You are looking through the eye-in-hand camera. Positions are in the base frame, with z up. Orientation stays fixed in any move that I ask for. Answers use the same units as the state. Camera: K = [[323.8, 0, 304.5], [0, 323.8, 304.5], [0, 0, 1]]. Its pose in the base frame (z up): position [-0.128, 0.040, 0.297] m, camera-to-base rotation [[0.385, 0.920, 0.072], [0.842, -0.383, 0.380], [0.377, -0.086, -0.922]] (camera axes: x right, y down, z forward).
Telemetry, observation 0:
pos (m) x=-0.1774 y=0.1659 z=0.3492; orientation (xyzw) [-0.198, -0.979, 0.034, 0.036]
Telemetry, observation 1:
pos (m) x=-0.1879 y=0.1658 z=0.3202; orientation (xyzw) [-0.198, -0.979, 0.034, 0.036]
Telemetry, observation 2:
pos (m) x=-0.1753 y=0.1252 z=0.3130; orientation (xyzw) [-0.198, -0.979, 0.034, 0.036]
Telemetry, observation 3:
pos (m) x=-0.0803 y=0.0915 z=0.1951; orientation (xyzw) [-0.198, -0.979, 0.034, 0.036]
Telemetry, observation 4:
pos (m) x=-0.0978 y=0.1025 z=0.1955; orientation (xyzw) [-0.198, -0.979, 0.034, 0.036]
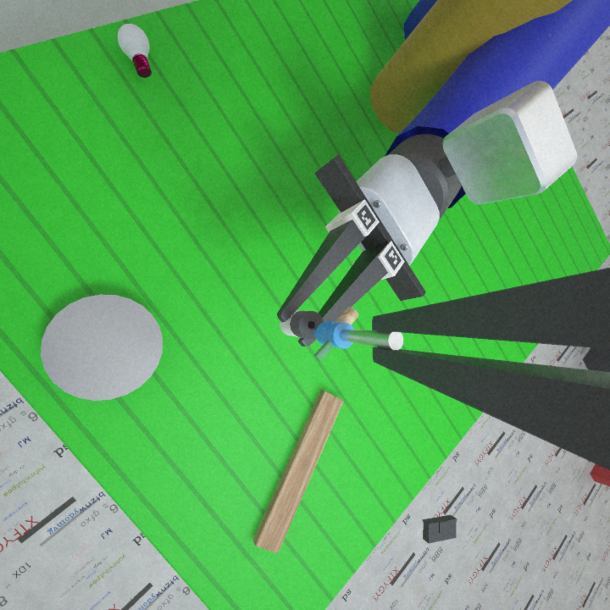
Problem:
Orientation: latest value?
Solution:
[-0.198, -0.979, 0.034, 0.036]
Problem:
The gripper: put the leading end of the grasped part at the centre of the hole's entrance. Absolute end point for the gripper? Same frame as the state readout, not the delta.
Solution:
x=-0.1023 y=0.1017 z=0.1958
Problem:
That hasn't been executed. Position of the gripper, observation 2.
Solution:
x=-0.1753 y=0.1252 z=0.3130
